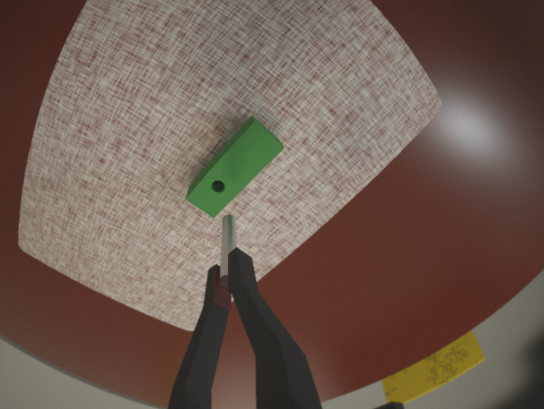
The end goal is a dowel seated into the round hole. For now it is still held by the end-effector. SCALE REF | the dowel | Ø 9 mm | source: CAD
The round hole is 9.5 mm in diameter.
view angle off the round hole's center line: 28°
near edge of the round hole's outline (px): (217, 181)
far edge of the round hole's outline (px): (217, 192)
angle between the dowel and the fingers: 0°
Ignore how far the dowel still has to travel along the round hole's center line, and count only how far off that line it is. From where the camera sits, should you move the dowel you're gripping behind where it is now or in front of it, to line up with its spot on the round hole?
In front
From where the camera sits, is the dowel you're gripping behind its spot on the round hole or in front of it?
Behind
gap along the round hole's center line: 31.1 mm
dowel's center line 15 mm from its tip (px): (229, 235)
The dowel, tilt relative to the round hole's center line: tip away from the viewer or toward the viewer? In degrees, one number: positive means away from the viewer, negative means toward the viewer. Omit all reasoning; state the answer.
0
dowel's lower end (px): (229, 220)
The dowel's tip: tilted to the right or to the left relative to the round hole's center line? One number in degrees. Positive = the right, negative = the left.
0
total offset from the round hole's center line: 11.2 mm
